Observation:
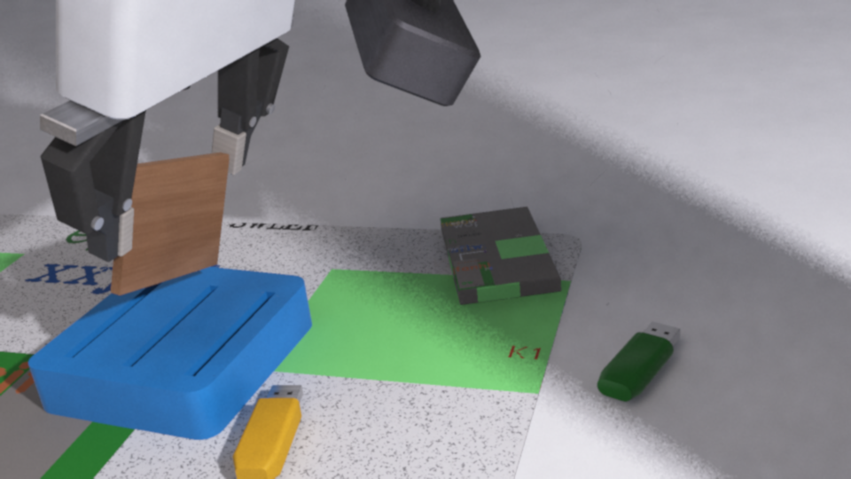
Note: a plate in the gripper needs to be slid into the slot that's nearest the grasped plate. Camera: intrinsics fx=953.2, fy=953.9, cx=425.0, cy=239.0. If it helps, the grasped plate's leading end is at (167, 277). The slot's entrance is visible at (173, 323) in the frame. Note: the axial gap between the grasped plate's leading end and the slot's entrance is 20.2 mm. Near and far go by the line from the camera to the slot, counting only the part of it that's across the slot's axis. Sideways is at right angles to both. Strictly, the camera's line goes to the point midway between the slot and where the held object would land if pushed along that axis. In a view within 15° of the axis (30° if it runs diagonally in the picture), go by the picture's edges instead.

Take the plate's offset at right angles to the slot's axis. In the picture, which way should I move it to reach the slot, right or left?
left

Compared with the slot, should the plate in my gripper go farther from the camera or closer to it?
It should go closer to the camera.

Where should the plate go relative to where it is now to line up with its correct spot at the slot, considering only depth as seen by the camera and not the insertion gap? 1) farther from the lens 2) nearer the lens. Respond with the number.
2

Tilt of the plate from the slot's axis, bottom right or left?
left

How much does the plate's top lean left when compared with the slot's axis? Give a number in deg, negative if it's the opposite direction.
-18

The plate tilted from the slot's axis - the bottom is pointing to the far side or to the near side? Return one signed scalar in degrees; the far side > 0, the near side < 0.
-7

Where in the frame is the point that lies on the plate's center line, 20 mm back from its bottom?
(172, 230)

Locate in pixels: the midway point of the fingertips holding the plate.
(173, 204)

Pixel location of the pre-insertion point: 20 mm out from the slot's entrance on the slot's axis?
(162, 281)

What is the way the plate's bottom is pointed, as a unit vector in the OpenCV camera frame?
[-0.16, 0.96, 0.24]

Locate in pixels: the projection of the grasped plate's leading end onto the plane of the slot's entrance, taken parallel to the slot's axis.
(178, 320)

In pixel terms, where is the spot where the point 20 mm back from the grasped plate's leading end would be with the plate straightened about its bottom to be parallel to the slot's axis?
(156, 233)

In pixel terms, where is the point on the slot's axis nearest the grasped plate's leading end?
(162, 280)
